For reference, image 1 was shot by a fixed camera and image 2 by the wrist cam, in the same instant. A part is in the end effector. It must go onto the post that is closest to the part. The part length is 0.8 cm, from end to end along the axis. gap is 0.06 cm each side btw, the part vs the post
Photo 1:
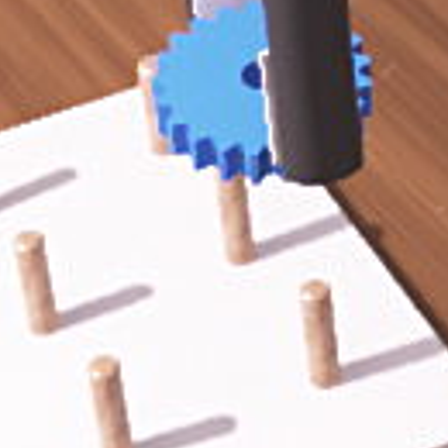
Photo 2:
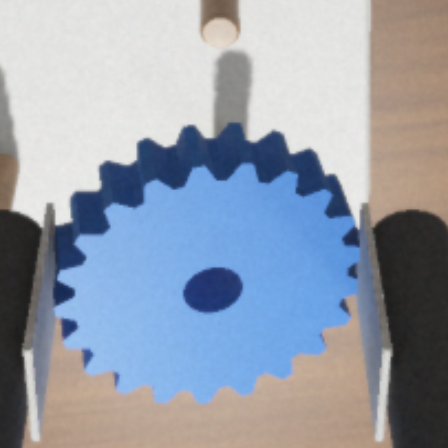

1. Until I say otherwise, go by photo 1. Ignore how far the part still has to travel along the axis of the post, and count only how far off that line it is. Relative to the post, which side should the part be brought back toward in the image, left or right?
Right
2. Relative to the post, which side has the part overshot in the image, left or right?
Left
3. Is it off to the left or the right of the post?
left
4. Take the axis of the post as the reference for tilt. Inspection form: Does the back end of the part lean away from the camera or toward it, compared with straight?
The back end leans 9° toward the camera.
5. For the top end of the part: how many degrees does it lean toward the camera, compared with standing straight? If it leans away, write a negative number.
+9°
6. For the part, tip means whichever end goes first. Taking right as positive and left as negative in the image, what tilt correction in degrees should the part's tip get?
2°
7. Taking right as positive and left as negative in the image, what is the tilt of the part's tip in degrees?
-2°
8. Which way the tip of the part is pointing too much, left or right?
It points too much to the left.
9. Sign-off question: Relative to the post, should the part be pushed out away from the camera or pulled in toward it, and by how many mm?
In toward the camera, 1.2 mm
